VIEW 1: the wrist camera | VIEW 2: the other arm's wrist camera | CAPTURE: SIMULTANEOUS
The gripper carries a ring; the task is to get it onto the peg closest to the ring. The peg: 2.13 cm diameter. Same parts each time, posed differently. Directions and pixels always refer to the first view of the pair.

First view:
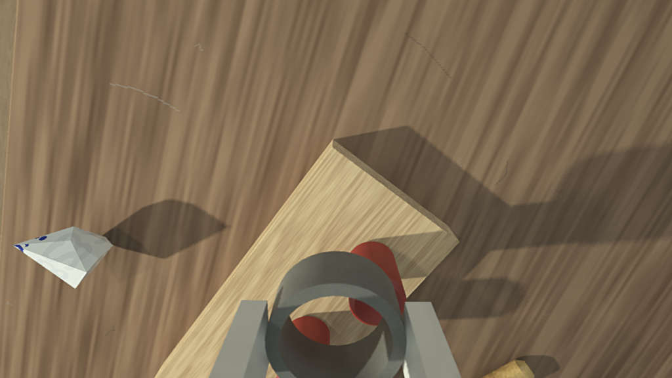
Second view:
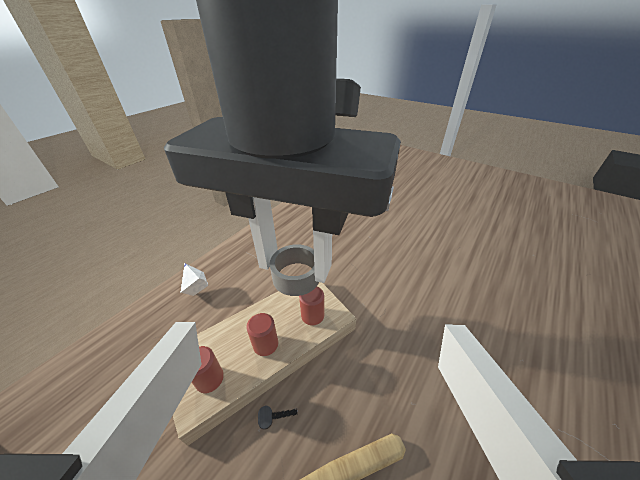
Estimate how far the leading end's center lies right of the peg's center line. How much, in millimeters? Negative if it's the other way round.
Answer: -14.6
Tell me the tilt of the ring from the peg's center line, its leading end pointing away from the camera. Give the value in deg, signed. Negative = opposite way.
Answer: 0
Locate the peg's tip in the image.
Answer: (378, 304)
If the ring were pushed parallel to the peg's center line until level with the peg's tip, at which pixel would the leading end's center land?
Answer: (336, 289)
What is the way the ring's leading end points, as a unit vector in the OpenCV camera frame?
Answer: [0.01, -0.30, 0.95]

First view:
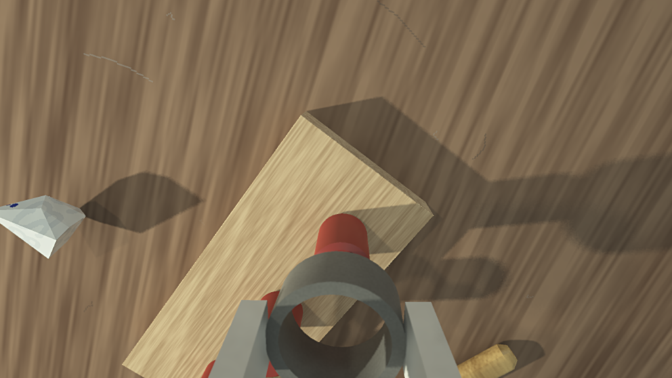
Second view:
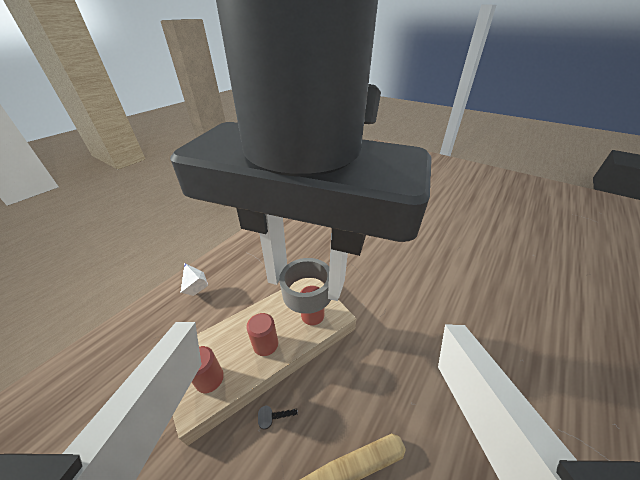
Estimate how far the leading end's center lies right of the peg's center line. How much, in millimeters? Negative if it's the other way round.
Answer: -0.2
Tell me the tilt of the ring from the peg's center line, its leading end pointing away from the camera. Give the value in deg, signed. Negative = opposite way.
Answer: 1
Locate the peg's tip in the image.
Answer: (341, 272)
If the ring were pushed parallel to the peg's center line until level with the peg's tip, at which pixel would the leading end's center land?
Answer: (339, 290)
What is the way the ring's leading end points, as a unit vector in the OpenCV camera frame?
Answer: [0.07, -0.27, 0.96]

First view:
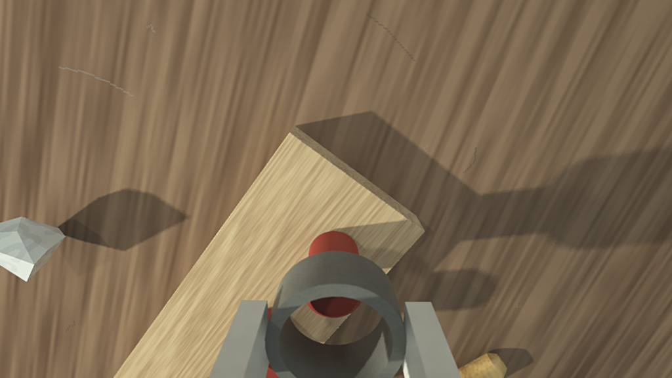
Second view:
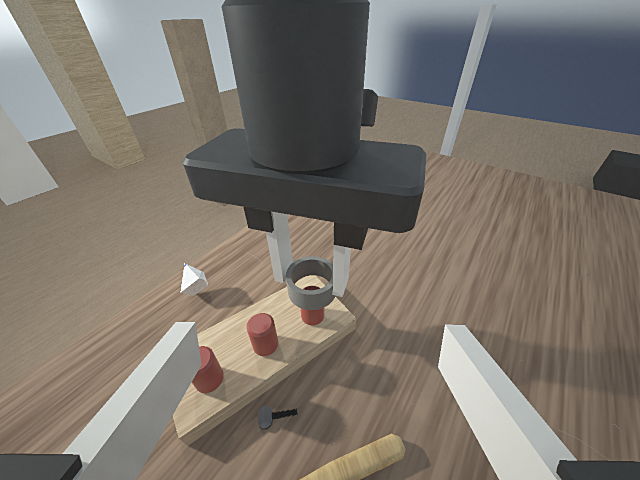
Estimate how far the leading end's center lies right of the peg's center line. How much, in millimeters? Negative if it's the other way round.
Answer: 0.8
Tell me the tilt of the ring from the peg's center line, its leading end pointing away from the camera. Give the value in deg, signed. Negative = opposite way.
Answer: 0
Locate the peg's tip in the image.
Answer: (333, 295)
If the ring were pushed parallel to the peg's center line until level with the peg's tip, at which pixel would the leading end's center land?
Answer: (335, 295)
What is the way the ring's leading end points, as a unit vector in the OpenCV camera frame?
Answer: [0.00, -0.31, 0.95]

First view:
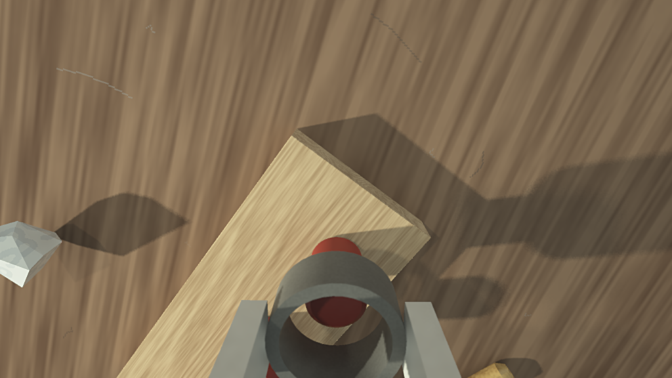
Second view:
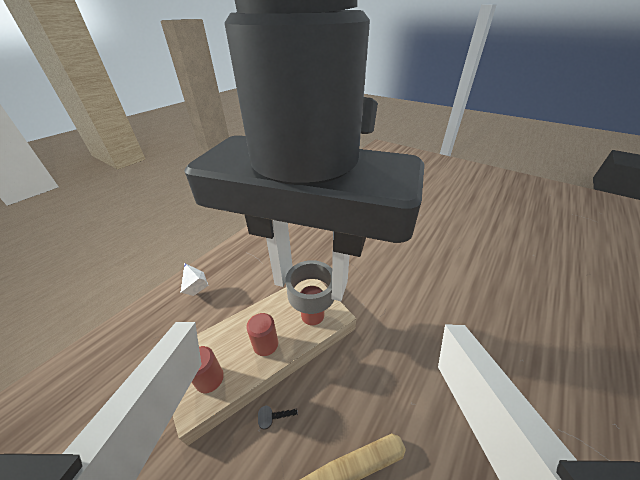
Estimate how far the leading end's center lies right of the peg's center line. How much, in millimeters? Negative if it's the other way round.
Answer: 0.0
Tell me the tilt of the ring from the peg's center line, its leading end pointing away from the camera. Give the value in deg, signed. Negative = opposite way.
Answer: 0
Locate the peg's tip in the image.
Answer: (336, 304)
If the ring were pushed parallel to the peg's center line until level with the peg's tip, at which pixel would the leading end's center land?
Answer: (336, 304)
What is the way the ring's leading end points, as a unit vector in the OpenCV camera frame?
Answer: [0.01, -0.30, 0.95]
